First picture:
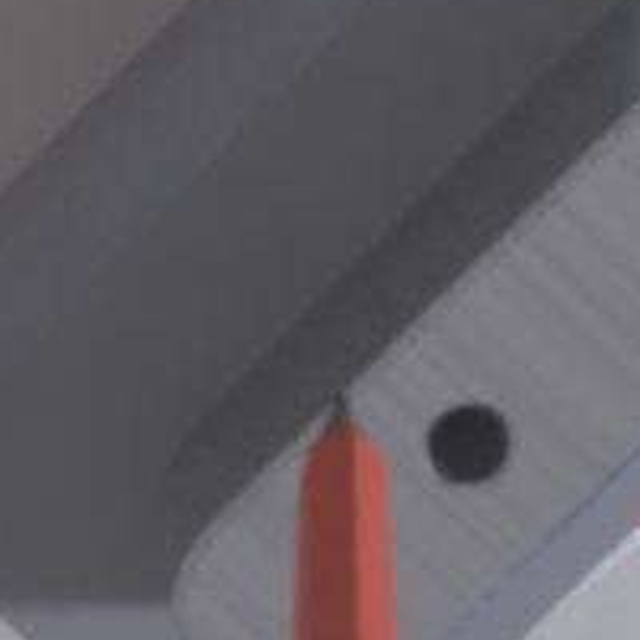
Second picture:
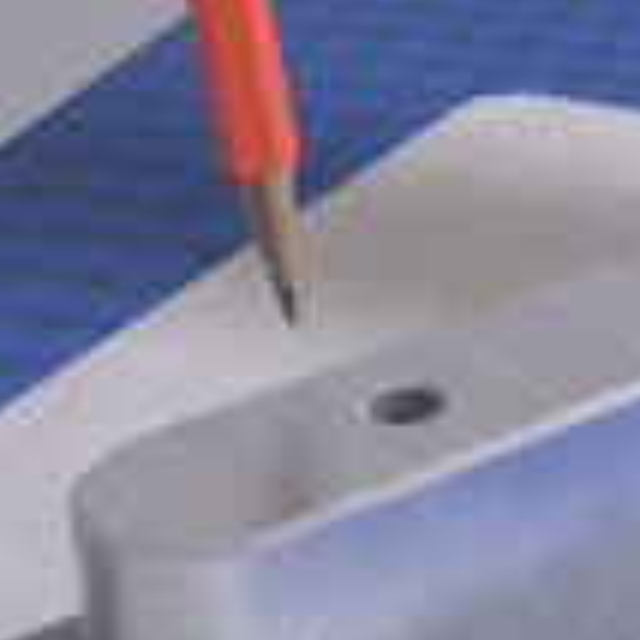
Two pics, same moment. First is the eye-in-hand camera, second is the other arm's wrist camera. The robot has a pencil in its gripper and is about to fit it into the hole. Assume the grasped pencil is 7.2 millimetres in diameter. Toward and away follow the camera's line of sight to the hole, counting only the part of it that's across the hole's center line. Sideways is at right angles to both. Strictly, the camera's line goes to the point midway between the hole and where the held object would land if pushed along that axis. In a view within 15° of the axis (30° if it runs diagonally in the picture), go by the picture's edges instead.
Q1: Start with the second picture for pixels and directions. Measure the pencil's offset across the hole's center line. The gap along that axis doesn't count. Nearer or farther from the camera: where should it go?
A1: nearer

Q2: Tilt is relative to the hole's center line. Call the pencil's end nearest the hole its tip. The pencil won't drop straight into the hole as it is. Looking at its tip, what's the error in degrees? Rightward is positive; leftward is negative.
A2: +6°

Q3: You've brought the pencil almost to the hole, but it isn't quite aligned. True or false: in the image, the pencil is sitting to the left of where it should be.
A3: True
